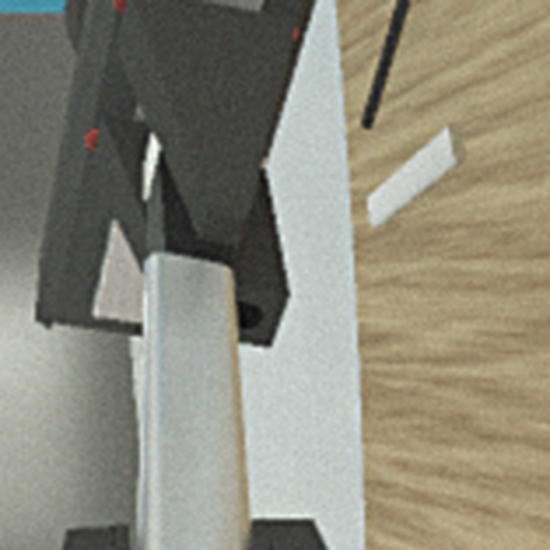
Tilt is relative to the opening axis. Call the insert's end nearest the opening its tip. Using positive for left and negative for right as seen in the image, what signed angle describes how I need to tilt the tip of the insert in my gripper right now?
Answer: 1.6°

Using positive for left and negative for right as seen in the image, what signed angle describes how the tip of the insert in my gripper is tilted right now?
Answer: -1.6°

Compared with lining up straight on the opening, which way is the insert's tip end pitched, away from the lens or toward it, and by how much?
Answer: Away from the lens, 2.1°

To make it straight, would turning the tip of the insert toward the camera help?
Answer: Yes

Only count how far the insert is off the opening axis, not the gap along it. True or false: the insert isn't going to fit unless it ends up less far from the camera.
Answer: False

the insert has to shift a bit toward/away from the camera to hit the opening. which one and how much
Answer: away, 9 mm

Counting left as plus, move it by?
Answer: -4 mm

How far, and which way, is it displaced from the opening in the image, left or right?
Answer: 4 mm left
